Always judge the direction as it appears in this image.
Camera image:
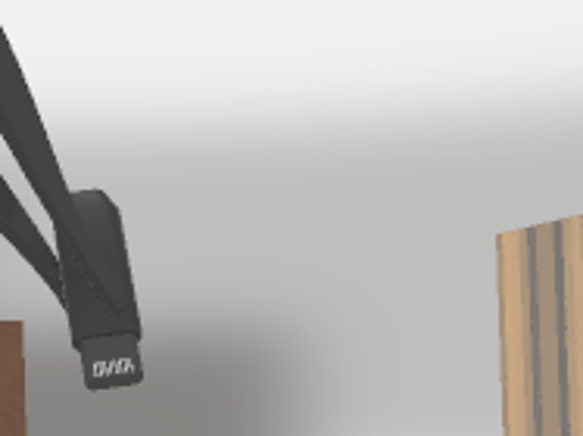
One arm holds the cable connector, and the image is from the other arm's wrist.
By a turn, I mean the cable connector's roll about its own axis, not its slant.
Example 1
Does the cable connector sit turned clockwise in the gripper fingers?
no
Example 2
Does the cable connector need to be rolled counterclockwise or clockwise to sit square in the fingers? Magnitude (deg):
18° clockwise
